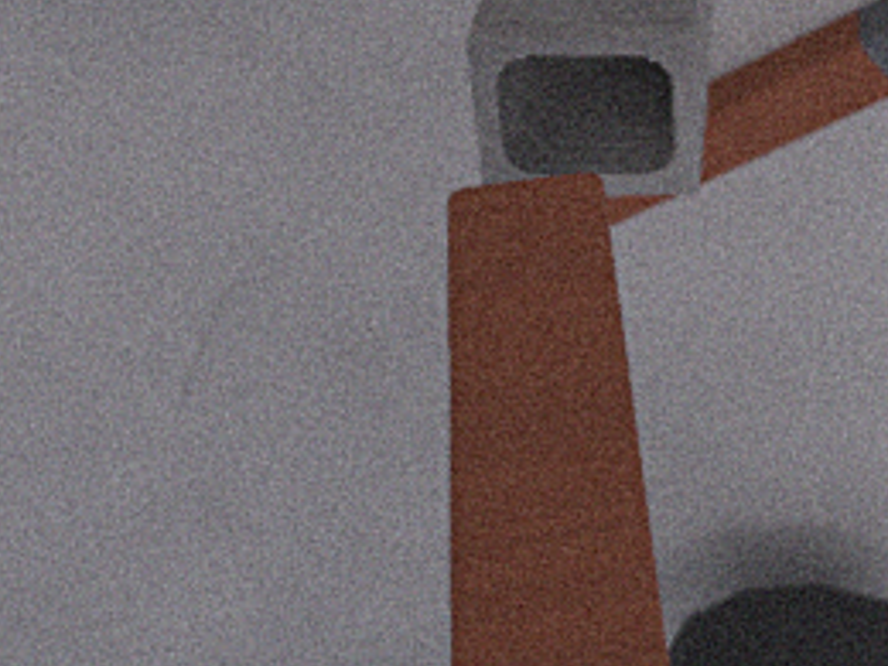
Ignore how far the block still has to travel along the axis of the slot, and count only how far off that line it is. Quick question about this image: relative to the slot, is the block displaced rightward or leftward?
It's displaced leftward.
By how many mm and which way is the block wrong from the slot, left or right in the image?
3.3 mm left
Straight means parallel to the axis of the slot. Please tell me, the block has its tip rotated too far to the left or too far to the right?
Too far to the left.
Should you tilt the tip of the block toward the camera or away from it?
away
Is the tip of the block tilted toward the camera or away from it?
toward
